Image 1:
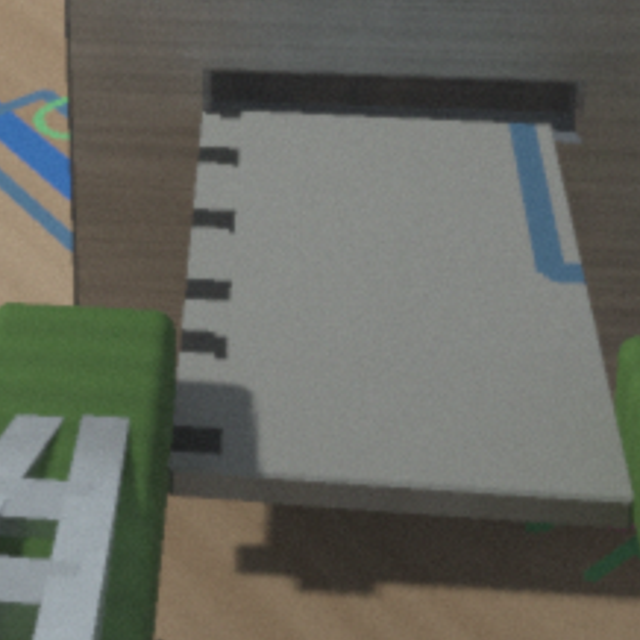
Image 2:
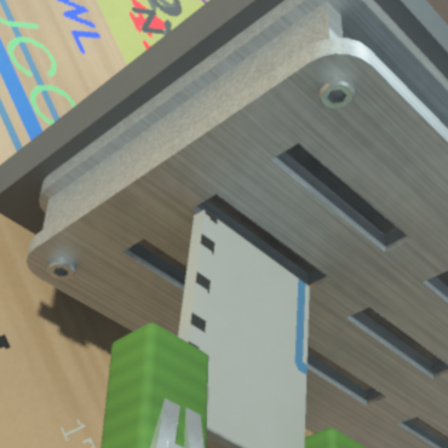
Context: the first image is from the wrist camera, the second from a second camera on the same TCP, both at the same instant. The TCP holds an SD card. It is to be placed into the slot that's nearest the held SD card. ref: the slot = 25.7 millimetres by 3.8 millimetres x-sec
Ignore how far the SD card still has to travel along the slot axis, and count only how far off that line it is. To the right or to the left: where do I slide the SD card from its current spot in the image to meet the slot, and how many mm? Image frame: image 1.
To the right, 1.4 mm
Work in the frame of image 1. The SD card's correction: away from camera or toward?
Toward the camera.
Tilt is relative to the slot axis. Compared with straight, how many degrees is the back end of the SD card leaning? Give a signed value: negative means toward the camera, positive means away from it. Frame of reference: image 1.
+4°
